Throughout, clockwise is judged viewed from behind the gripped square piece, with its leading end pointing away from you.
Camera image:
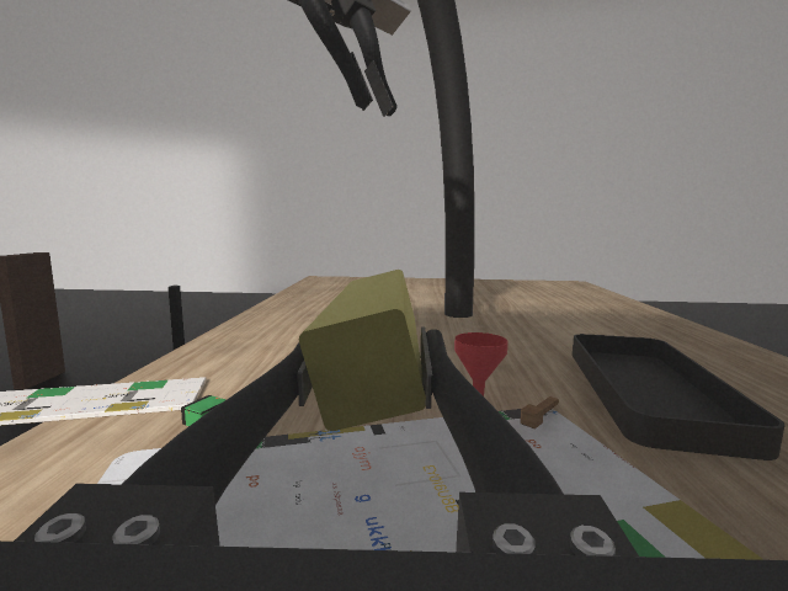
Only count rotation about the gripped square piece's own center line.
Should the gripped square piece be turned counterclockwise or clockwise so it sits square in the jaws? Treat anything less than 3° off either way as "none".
clockwise
